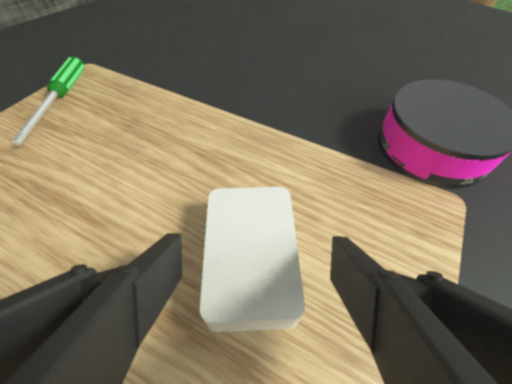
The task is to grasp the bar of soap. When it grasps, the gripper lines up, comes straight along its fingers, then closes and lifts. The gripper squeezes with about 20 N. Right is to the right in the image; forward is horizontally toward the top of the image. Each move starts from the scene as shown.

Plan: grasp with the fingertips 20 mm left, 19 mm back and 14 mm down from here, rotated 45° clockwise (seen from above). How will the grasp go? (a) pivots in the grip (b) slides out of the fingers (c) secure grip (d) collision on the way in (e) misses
b

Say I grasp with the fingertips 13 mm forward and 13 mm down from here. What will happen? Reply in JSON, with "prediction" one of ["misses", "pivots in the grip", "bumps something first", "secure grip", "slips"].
{"prediction": "secure grip"}

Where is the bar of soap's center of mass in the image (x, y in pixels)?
(251, 253)

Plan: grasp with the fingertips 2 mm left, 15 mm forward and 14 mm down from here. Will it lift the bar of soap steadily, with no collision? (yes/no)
yes

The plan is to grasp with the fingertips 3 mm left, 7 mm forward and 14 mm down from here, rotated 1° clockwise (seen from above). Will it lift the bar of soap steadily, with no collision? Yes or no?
Yes

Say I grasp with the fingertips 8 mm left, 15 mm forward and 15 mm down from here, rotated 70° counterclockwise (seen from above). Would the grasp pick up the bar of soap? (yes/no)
no
